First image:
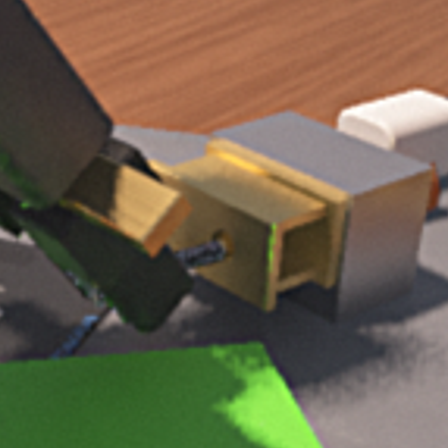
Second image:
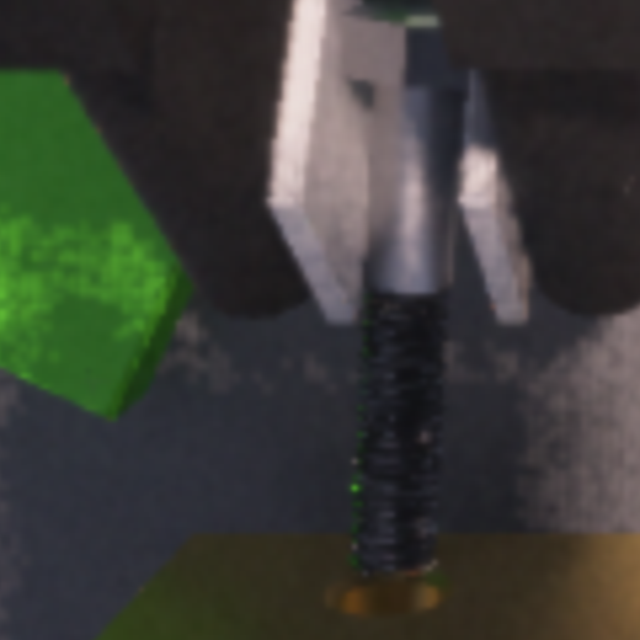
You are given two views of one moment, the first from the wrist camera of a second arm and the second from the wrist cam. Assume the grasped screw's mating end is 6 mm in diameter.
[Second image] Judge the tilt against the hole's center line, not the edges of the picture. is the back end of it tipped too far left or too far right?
right
